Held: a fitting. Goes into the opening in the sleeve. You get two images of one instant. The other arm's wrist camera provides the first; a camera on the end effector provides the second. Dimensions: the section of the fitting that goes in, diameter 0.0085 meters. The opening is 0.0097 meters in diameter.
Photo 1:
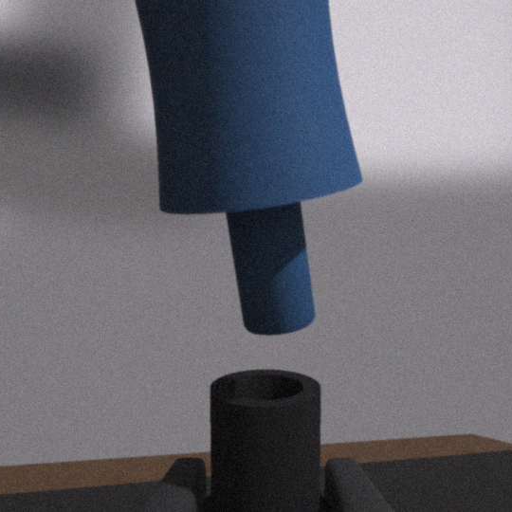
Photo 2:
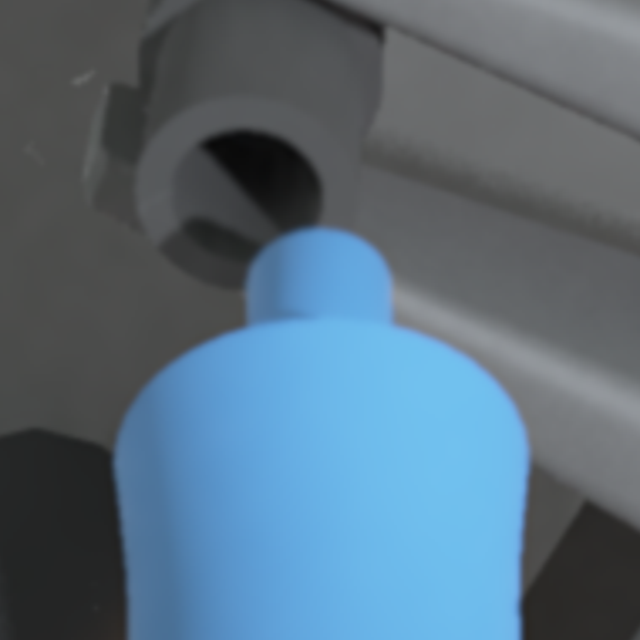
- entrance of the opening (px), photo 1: [265, 386]
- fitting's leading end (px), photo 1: [279, 322]
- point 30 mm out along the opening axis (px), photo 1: [265, 147]
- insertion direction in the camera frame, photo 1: [0.00, 0.99, 0.13]
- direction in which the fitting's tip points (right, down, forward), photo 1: [0.14, 0.96, 0.23]
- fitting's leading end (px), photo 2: [319, 281]
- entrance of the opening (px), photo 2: [247, 197]
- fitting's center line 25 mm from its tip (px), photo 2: [324, 601]
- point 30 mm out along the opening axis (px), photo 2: [215, 483]
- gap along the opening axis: 9.4 mm
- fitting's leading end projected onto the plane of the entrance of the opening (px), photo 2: [323, 202]
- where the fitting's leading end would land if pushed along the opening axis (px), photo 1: [279, 399]
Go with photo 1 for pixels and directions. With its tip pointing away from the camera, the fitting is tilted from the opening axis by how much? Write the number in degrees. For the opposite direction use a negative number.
6
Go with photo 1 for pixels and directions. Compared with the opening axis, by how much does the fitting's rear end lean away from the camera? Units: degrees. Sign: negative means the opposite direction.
-6
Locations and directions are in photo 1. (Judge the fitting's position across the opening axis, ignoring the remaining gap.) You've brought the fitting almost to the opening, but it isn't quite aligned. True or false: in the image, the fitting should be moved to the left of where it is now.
True
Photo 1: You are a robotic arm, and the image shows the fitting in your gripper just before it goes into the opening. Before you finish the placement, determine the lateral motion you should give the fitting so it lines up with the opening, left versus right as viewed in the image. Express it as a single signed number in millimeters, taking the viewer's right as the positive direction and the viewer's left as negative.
-1.7 mm
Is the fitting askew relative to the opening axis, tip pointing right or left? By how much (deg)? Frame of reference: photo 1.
right, 8 degrees
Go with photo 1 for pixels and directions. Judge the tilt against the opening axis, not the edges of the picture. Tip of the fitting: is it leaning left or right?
Right.
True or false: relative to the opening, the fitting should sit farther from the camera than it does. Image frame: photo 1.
True
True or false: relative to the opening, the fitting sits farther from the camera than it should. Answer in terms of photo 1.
False
